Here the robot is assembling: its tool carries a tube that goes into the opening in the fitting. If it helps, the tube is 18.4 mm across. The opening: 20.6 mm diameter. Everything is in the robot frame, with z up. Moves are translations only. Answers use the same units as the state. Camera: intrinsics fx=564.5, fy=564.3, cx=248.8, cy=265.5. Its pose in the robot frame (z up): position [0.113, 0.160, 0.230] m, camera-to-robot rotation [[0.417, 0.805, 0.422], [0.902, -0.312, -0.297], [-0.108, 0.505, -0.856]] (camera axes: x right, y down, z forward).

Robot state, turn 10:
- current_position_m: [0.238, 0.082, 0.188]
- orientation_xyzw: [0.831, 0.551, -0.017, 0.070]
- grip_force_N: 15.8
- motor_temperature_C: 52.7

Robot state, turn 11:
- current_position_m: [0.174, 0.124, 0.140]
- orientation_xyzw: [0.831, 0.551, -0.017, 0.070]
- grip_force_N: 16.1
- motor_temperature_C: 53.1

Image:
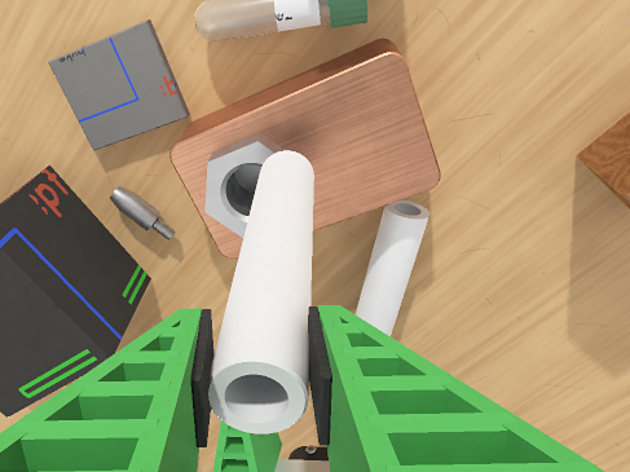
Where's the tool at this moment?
[0.174, 0.124, 0.140]
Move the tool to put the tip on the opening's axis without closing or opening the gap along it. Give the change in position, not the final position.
[0.005, -0.016, 0.000]
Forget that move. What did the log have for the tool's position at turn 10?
[0.238, 0.082, 0.188]
